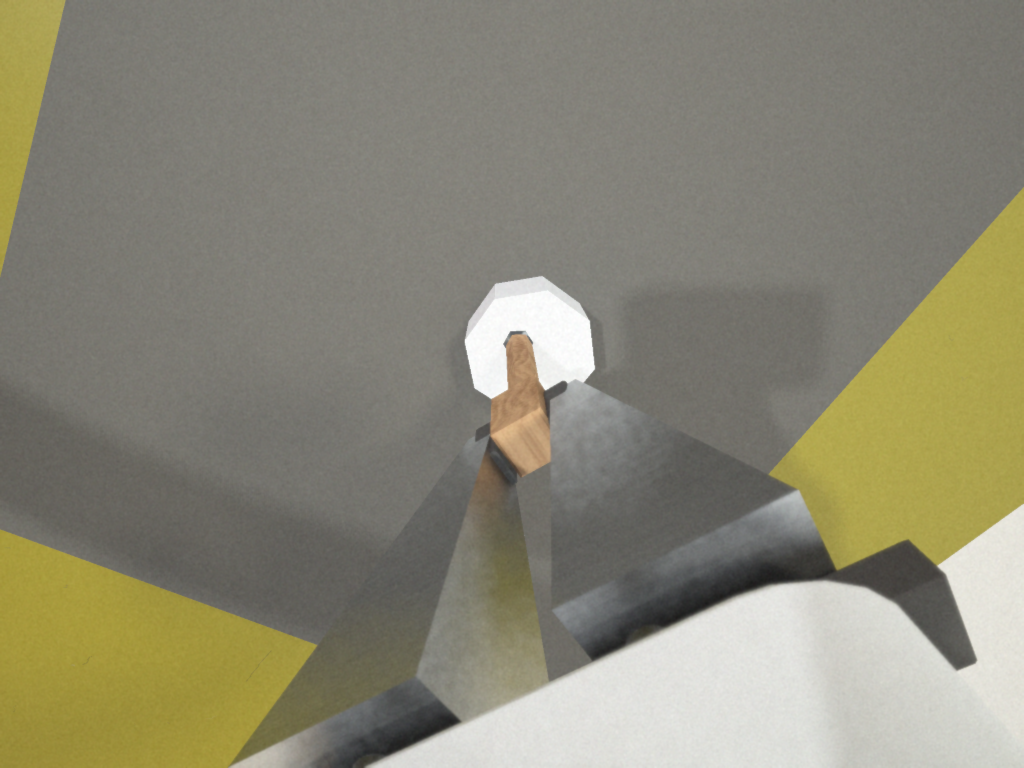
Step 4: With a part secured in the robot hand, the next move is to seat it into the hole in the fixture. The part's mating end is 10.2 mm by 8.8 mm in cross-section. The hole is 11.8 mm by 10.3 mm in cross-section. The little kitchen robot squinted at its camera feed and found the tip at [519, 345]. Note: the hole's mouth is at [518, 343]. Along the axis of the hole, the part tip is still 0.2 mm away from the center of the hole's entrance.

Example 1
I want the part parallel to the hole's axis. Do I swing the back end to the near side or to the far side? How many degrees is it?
Far side, 1°
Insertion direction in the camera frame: [-0.04, -0.39, 0.92]
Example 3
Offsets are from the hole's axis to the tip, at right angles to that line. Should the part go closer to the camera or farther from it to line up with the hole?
Closer
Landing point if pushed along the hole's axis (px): [519, 344]
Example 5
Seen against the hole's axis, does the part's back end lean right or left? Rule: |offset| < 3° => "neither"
neither
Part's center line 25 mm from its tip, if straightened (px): [521, 368]
